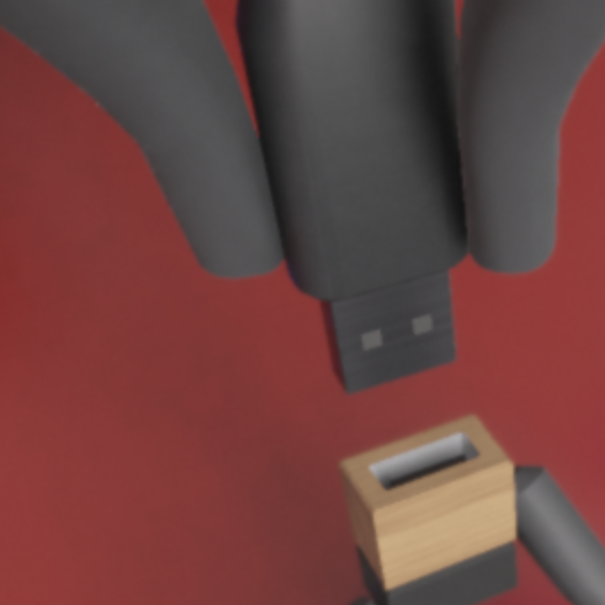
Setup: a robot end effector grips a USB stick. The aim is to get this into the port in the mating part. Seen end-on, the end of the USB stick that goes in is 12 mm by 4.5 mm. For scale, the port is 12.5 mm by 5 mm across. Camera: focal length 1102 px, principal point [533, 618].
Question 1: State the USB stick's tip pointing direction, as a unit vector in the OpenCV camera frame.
[0.02, 0.64, 0.77]
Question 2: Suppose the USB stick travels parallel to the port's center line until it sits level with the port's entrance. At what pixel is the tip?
[413, 498]
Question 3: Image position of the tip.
[395, 367]
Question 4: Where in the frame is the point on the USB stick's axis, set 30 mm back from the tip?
[353, 65]
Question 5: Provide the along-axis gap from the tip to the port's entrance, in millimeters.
18.4 mm
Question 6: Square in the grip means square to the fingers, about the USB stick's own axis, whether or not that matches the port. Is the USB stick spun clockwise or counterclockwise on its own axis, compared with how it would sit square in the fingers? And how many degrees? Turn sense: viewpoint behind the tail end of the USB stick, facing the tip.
counterclockwise, 25°
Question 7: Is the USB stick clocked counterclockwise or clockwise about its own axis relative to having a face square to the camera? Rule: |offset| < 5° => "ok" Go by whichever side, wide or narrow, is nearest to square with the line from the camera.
counterclockwise
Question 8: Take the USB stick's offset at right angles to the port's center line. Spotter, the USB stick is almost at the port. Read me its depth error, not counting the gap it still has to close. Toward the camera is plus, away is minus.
+6.1 mm
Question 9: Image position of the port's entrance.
[425, 460]
